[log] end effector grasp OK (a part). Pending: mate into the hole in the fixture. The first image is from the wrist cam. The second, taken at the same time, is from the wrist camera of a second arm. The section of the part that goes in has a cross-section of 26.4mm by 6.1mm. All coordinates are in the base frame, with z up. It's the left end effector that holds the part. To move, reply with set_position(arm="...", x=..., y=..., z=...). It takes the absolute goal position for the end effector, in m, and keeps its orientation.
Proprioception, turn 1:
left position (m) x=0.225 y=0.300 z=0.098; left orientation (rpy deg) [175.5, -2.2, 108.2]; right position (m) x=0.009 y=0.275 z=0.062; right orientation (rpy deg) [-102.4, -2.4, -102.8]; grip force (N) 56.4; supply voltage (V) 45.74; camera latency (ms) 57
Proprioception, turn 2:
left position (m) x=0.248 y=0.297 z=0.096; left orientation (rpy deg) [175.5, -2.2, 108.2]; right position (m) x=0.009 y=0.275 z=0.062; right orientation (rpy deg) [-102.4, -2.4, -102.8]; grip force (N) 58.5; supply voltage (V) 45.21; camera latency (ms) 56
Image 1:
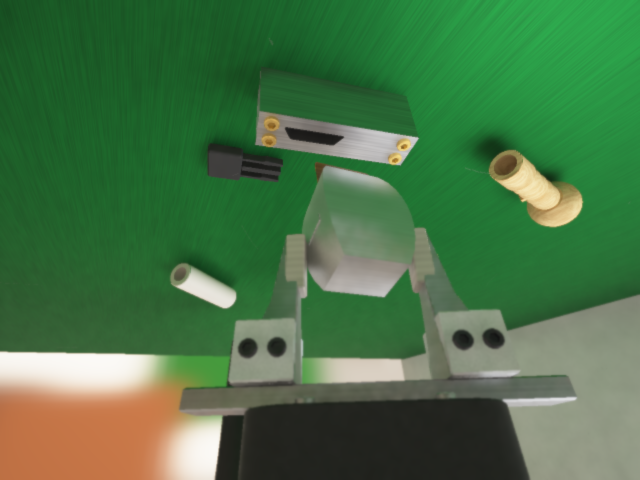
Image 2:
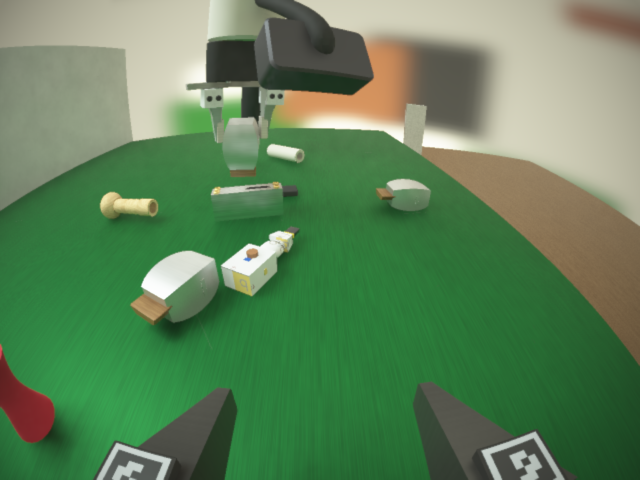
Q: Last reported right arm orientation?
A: [-102.4, -2.4, -102.8]
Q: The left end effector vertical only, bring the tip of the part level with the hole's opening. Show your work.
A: Now at x=0.248 y=0.297 z=0.096
Move by x=0.000 y=0.000 z=-0.012
x: 0.248 + 0.000 = 0.248
y: 0.297 + 0.000 = 0.297
z: 0.096 - 0.012 = 0.084
Answer: set_position(arm="left", x=0.248, y=0.297, z=0.084)
